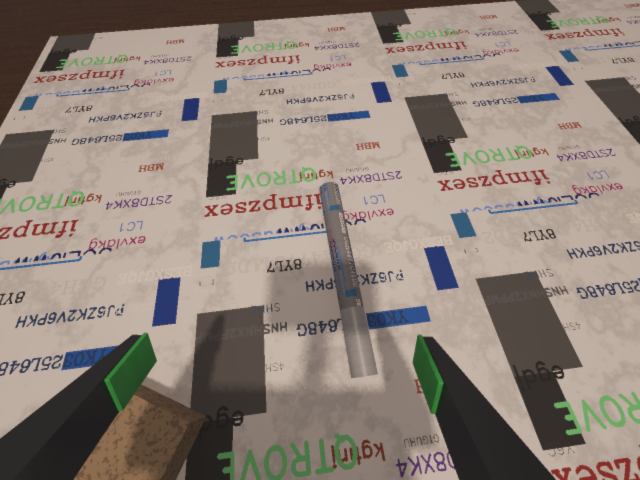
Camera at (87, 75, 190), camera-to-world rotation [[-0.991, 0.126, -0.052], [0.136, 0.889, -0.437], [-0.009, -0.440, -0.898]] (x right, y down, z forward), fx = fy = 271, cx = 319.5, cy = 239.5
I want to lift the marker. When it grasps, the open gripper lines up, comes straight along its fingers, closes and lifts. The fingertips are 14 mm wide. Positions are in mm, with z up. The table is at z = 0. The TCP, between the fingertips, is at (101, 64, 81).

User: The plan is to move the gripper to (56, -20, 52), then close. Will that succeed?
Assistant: No.
